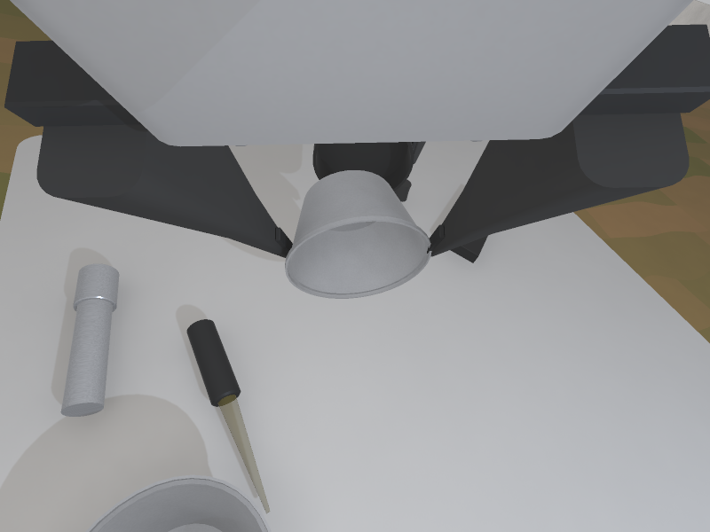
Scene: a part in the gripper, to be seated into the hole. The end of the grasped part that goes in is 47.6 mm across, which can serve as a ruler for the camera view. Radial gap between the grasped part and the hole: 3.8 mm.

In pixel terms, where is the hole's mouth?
[363, 163]
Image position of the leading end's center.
[348, 203]
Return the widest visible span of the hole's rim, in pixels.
95 px
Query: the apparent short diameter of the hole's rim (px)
78 px
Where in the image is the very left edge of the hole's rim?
[316, 164]
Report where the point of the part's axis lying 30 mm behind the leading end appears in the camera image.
[356, 250]
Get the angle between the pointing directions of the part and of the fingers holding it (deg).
70 deg
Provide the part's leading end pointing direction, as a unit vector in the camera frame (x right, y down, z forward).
[-0.14, -0.85, 0.51]
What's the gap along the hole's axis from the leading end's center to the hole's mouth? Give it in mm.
33.3 mm
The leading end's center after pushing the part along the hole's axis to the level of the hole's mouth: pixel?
[349, 164]
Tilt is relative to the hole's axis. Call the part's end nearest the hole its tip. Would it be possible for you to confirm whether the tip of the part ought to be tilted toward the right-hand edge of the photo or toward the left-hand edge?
It ought to be tilted toward the right-hand edge.
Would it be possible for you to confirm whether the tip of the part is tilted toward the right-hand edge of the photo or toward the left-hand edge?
It is tilted toward the left-hand edge.
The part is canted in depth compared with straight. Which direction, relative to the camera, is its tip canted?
Toward the camera
